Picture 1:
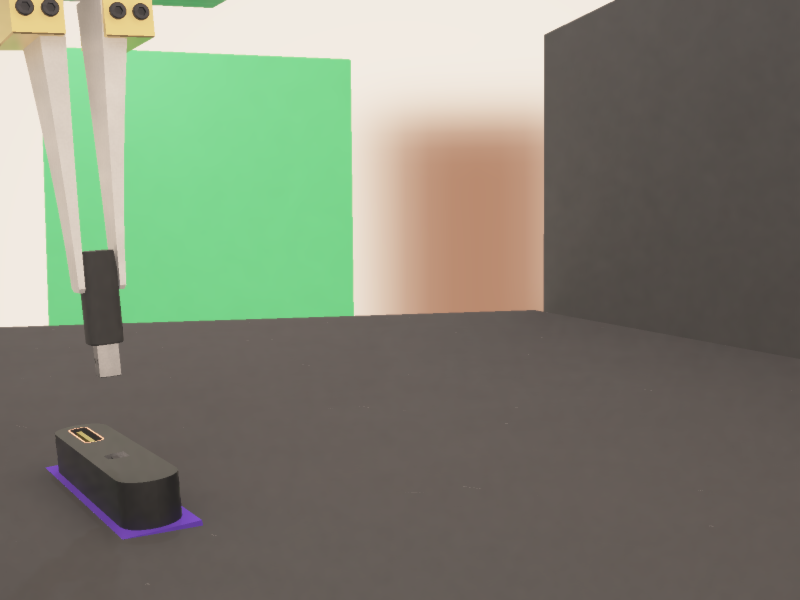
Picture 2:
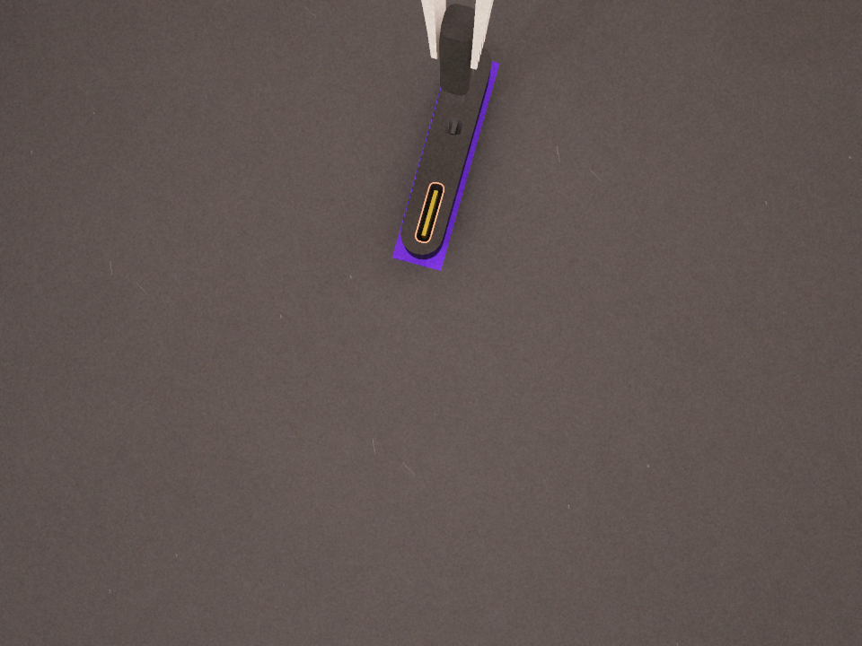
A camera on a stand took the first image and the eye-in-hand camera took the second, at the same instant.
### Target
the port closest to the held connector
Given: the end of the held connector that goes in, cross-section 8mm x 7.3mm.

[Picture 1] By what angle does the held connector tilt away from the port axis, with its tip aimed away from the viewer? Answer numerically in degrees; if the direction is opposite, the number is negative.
0

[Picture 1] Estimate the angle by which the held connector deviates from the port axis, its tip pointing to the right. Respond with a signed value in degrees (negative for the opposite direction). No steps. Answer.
0

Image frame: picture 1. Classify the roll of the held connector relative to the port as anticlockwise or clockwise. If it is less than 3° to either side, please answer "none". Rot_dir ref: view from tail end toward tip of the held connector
none
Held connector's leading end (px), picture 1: (108, 375)
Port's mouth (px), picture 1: (116, 455)
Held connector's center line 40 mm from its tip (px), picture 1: (97, 266)
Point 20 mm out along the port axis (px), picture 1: (110, 402)
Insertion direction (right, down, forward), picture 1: [0.07, 0.99, 0.10]
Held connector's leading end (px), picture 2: (455, 95)
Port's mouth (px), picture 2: (454, 126)
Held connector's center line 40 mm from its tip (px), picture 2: (459, 33)
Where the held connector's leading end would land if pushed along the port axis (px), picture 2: (454, 126)
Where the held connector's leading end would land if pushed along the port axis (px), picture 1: (116, 455)

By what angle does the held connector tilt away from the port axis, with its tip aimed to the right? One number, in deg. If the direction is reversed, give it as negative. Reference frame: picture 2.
0
